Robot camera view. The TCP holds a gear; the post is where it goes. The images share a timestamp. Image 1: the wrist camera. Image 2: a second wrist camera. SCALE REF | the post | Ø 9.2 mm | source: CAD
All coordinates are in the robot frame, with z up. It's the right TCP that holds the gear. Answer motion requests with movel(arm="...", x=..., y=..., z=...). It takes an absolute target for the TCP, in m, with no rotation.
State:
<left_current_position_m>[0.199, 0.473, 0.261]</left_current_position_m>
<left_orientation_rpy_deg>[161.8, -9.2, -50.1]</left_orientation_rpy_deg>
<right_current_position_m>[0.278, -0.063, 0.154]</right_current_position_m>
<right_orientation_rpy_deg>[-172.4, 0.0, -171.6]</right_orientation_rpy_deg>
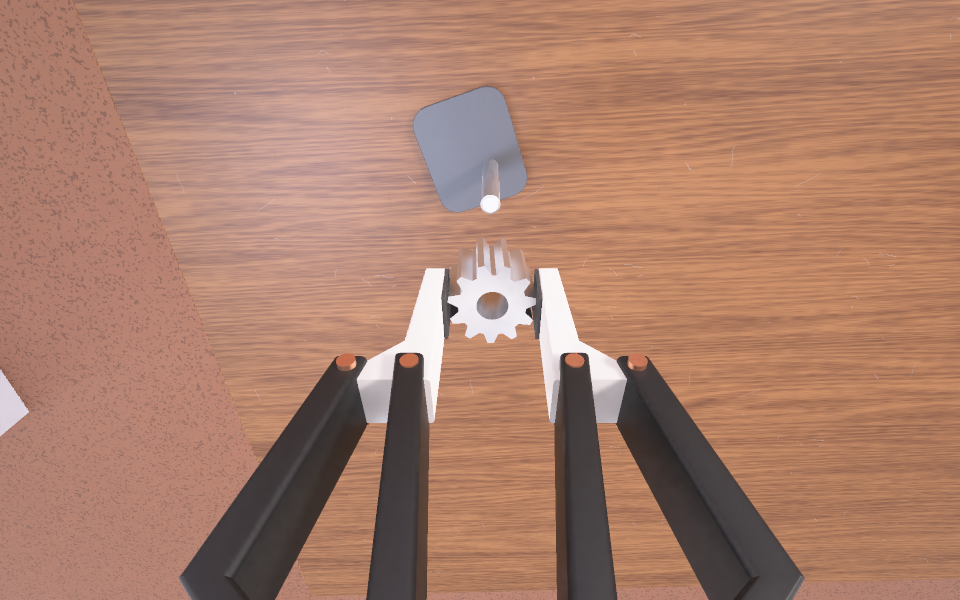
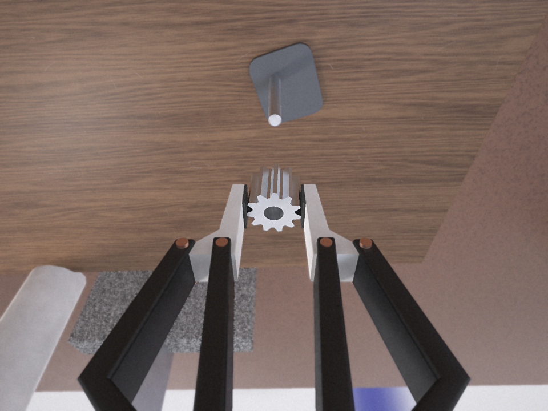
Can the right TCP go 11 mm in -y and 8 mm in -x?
movel(arm="right", x=0.270, y=-0.074, z=0.154)
